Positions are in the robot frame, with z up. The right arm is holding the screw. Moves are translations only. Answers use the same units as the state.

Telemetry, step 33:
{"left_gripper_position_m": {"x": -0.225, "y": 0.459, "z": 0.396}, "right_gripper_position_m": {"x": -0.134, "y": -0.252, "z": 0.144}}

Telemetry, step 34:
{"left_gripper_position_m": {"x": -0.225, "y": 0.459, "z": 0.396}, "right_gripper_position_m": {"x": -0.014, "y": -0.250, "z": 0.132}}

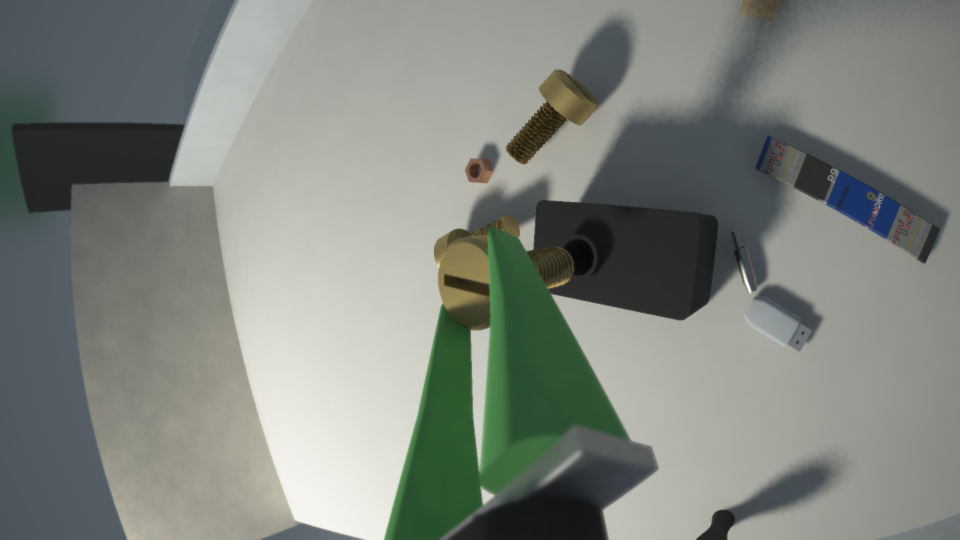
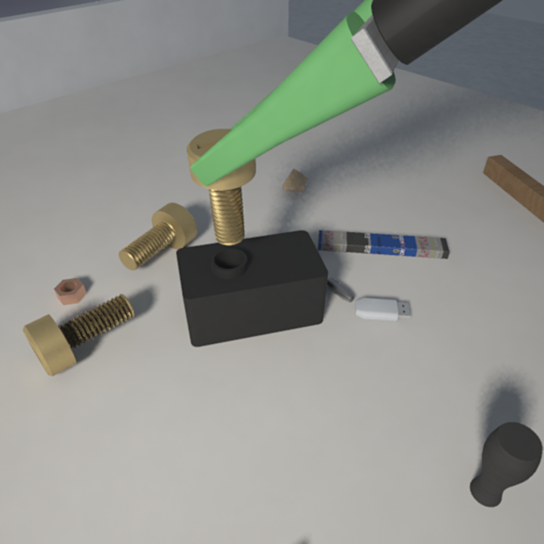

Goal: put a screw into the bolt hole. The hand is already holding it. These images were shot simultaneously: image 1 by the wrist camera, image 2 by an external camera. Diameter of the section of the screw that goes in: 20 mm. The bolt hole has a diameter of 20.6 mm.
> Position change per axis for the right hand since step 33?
{"x": 0.120, "y": 0.002, "z": -0.012}
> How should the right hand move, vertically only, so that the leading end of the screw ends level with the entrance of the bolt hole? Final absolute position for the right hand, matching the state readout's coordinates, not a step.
{"x": -0.014, "y": -0.250, "z": 0.110}
